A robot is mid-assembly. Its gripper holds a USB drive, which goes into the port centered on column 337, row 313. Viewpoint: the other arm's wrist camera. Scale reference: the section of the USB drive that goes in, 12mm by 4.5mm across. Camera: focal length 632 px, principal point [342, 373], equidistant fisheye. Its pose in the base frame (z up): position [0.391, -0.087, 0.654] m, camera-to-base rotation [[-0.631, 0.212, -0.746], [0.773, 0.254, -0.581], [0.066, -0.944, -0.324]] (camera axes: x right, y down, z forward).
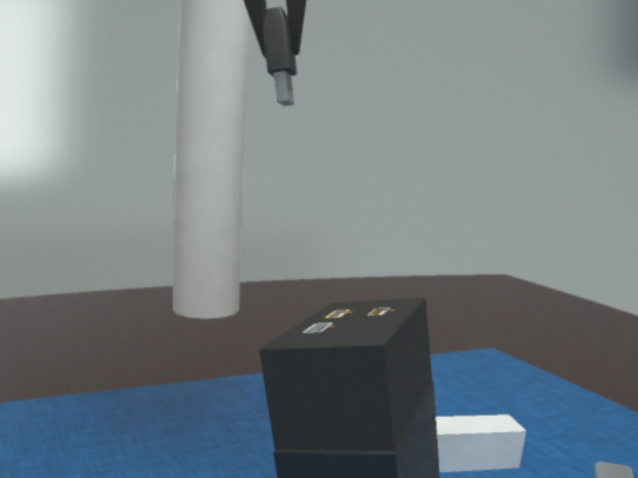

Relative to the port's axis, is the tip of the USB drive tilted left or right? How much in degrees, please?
0°

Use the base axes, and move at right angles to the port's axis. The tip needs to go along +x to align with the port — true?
No

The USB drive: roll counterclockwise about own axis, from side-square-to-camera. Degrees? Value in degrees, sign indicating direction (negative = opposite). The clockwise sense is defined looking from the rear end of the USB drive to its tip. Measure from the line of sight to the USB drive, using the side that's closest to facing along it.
-11

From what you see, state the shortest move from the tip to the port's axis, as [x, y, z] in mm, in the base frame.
[-7.1, 7.5, 1.8]

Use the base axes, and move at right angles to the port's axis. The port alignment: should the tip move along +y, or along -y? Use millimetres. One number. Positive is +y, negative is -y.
7.5

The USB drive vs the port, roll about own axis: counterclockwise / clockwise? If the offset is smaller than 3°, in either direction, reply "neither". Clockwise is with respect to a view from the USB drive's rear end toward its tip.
Counterclockwise

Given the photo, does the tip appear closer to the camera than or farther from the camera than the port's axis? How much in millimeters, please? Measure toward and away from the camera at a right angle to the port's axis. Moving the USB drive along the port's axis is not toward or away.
Unclear from this view: somewhere between 10.0 mm closer and 1.0 mm farther. I'd look again from closer, or from another side.

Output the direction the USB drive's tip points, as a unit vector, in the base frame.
[-0.06, 0.17, -0.98]

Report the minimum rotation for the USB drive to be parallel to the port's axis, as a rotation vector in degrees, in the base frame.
[0, 1, 0]

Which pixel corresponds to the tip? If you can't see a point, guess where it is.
[285, 103]

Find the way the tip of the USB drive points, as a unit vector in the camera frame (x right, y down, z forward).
[0.10, 0.96, 0.26]

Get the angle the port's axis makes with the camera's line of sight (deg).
80°

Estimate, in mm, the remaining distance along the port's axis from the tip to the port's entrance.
84.5 mm

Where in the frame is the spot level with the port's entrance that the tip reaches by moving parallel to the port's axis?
[311, 317]
